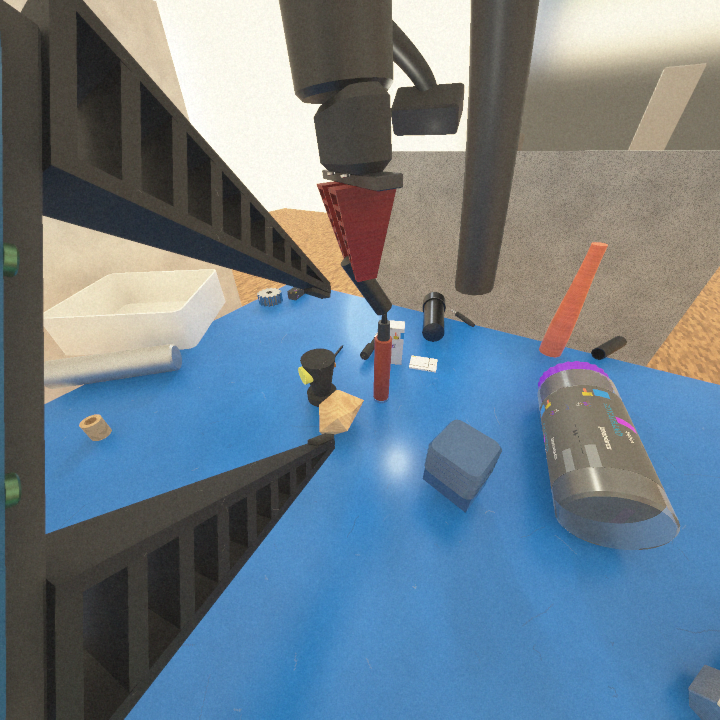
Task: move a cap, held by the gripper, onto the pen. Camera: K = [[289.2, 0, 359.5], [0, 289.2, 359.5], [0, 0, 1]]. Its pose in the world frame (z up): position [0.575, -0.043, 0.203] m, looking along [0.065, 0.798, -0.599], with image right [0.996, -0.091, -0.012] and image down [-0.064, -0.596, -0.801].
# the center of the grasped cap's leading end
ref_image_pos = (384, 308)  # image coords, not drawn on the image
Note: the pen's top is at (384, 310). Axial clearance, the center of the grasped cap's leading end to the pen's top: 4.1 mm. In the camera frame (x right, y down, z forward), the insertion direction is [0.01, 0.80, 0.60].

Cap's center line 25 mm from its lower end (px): (368, 286)
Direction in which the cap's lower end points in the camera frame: [0.54, 0.60, 0.59]
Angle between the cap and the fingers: 28°
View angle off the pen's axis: 63°
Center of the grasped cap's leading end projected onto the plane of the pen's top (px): (383, 313)

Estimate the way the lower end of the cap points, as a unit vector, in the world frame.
[0.54, 0.06, -0.84]

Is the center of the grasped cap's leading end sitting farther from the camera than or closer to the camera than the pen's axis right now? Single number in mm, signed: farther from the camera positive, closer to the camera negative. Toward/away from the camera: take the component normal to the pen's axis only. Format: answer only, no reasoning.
-4.6

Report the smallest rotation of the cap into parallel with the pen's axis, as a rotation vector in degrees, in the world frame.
[-4, 32, 0]

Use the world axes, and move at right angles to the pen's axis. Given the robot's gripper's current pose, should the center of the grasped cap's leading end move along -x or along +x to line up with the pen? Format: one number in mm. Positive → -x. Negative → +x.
-1.4

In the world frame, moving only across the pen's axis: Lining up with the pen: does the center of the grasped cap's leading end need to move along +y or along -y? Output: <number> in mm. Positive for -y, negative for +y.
-4.4

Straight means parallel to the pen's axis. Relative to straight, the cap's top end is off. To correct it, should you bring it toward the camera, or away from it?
away

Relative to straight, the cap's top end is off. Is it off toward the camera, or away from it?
toward

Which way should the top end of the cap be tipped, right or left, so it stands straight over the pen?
It should be tipped right.
